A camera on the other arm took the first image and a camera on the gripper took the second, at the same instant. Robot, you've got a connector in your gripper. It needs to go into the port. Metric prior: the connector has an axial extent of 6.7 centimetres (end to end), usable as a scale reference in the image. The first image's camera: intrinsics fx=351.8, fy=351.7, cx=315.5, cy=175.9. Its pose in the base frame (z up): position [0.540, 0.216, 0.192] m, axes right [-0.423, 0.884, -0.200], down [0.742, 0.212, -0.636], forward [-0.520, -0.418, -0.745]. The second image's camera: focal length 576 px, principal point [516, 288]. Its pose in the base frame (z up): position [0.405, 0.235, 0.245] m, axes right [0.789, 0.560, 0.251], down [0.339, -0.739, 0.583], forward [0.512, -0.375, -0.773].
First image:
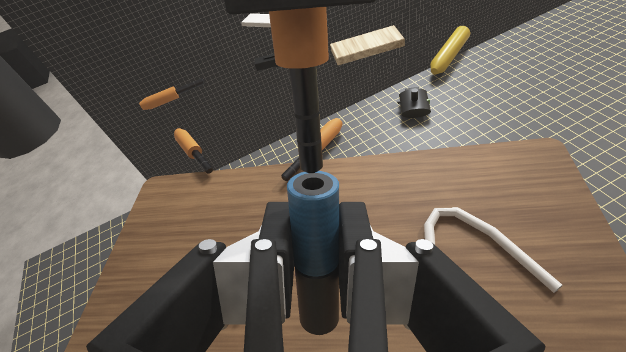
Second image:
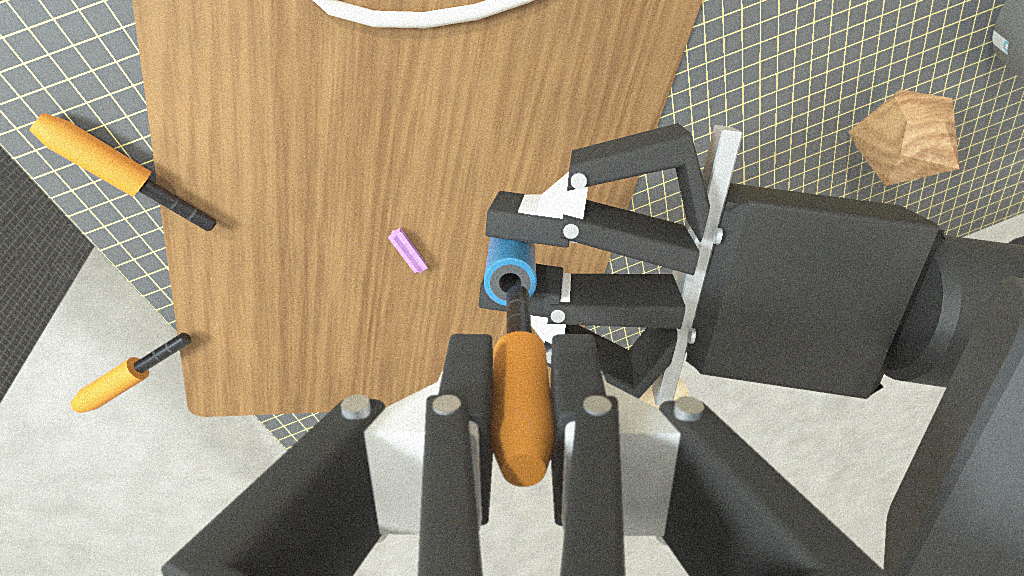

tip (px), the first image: [311, 168]
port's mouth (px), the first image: [312, 183]
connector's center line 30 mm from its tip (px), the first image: [302, 60]
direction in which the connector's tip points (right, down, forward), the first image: [0.07, 0.82, 0.57]
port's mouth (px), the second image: [510, 283]
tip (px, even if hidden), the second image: [517, 293]
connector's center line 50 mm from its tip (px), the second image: [521, 408]
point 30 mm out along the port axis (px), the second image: [507, 334]
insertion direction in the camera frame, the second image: [0.01, -0.43, 0.90]
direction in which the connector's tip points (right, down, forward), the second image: [-0.01, -0.46, 0.89]
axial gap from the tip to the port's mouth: 7 mm
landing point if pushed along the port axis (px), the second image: [518, 284]
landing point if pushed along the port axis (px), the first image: [312, 188]
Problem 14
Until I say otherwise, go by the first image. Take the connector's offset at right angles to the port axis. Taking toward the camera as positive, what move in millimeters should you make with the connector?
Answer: -2 mm
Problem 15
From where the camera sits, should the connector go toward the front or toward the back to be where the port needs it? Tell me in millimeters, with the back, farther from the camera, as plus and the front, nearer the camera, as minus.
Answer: +2 mm
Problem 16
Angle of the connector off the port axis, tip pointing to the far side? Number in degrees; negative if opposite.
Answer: 2
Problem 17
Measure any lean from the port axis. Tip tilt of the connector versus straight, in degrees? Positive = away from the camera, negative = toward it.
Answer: +2°
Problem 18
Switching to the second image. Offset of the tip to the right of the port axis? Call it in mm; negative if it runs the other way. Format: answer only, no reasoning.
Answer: 2
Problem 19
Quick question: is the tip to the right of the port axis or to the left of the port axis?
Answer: right
